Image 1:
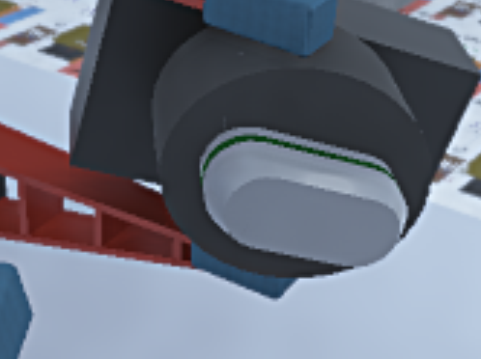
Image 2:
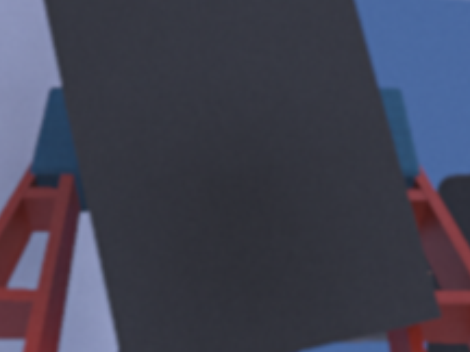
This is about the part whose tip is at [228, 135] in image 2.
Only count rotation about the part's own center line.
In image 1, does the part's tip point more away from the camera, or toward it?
toward

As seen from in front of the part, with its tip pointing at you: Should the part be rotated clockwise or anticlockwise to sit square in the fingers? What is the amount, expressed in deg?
anticlockwise, 13.8°

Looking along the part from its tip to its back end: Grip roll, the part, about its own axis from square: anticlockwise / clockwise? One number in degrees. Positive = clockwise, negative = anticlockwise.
13.8

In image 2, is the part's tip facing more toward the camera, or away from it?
away
